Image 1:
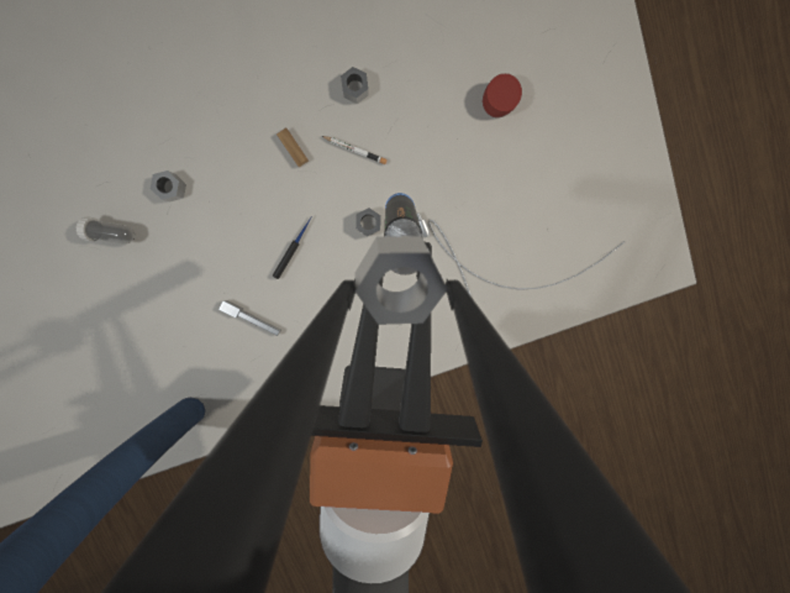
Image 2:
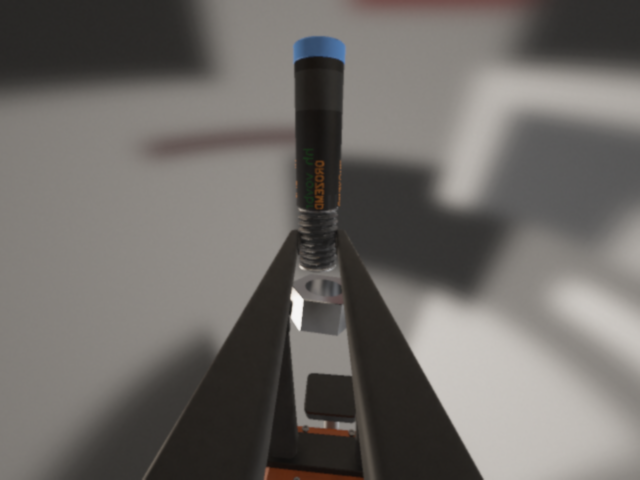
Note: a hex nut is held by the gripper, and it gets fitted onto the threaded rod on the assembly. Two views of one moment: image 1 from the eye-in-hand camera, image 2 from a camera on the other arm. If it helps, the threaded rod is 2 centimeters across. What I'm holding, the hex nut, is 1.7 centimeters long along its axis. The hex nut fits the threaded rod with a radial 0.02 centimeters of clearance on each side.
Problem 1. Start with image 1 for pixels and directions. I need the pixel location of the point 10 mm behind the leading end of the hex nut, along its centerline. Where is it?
(400, 282)
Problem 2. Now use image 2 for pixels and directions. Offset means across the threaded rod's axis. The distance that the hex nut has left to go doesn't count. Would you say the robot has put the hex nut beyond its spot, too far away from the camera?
No
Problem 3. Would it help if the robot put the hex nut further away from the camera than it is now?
Yes
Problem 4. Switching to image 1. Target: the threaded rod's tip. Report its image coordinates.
(405, 256)
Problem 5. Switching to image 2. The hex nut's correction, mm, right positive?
-3.8 mm
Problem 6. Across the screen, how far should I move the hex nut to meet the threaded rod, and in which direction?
3.8 mm to the left
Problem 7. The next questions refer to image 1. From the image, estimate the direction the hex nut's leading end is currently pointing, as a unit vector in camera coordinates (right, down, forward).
[-0.11, -0.51, 0.85]
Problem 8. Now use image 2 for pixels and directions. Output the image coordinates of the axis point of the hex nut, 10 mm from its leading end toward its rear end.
(322, 304)
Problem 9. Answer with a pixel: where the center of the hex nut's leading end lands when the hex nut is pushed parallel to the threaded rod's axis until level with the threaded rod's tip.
(324, 267)
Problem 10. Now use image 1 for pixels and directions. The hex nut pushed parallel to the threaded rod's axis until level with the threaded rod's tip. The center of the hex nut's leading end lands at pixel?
(397, 261)
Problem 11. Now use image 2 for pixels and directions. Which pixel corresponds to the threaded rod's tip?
(317, 265)
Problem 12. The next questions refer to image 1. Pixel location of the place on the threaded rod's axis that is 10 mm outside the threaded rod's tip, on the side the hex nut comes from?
(406, 264)
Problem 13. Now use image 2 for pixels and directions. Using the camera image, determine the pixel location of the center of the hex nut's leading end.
(324, 287)
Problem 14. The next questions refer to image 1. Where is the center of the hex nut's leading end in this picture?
(397, 271)
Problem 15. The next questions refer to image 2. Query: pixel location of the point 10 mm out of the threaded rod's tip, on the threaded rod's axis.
(317, 282)
